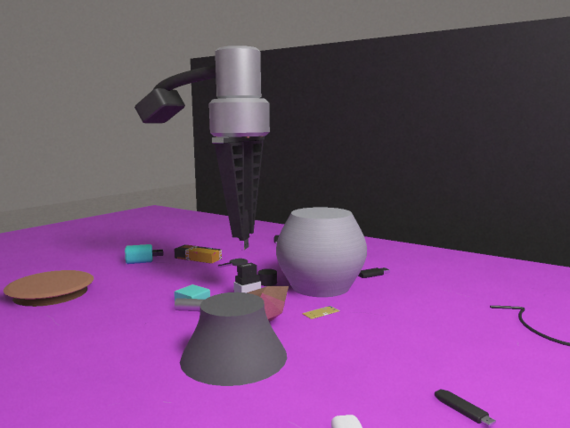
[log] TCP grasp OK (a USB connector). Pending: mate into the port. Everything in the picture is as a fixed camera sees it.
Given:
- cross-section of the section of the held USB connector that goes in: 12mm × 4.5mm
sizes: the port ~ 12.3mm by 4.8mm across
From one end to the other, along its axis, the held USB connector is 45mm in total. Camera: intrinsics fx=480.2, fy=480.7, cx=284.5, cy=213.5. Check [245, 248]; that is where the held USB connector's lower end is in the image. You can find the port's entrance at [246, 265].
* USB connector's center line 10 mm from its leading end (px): [244, 240]
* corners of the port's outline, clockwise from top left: [241, 265], [250, 263], [252, 264], [243, 266]
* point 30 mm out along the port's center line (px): [246, 240]
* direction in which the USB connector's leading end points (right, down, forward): [0.04, 0.97, 0.26]
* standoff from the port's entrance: 19.7 mm
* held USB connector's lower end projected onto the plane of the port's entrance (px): [245, 264]
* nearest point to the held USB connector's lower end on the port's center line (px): [246, 249]
